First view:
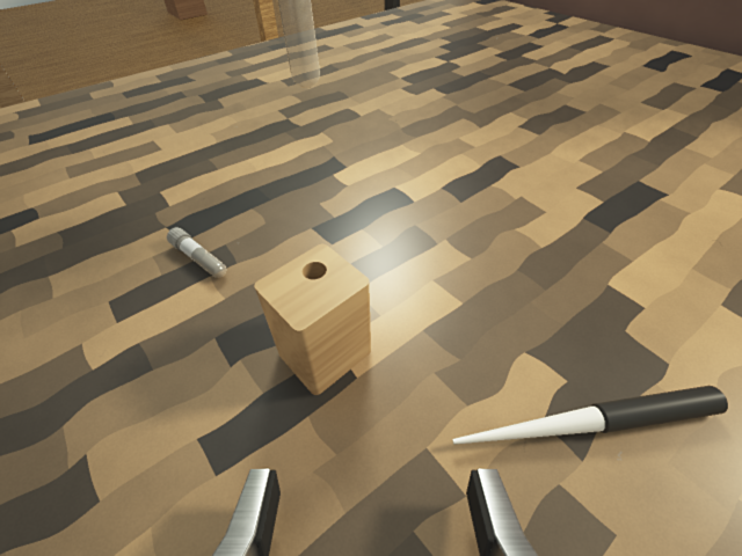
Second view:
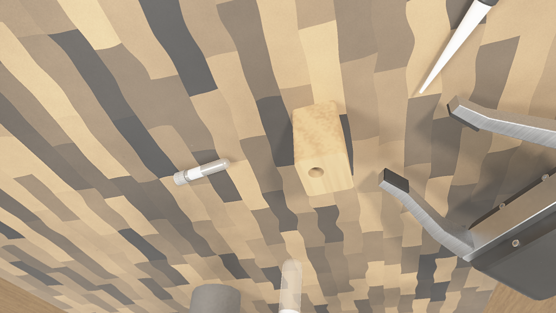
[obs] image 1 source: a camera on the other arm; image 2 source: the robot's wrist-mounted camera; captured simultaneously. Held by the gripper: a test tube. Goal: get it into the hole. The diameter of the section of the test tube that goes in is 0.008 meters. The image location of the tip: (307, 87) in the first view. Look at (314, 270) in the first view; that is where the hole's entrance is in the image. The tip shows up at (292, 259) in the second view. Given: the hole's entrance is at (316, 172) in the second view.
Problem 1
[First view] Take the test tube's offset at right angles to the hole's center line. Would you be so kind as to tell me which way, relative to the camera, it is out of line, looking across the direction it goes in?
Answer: Away from the camera

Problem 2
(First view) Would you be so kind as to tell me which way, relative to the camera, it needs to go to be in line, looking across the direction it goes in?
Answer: Toward the camera

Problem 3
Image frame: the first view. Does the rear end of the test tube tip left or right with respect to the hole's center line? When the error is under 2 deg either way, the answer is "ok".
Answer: ok

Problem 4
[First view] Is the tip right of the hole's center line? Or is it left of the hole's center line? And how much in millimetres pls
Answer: right, 6.7 mm
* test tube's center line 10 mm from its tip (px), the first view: (301, 47)
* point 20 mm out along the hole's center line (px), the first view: (306, 228)
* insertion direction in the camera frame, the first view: [0.03, 0.68, 0.74]
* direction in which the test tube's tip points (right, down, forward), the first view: [0.06, 0.74, 0.67]
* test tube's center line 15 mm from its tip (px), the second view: (290, 294)
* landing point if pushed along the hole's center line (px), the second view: (289, 159)
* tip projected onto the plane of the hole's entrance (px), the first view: (327, 237)
